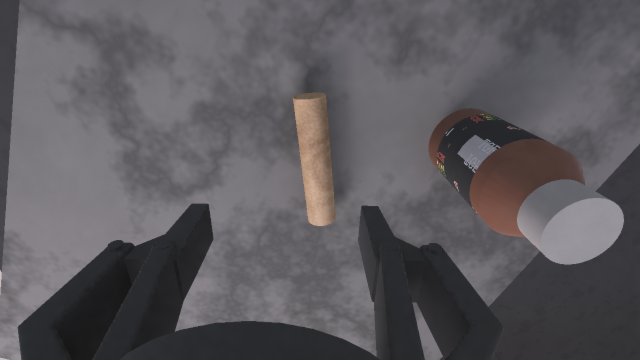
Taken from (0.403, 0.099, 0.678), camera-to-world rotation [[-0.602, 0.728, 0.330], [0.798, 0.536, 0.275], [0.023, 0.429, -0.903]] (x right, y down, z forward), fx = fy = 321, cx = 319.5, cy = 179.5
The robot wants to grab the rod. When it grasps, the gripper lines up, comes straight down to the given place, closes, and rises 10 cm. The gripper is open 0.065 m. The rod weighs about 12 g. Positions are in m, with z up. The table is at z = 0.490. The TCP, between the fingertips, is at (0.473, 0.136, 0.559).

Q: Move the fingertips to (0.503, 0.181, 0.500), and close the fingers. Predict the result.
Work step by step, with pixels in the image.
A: Open fingertips: (273, 238) and (369, 239)
Their height above the table: 0.010 m
Way in: clear.
Between the pads: nothing. They close 0.006 m to the side of it.
Answer: The fingers miss it, and close on air.
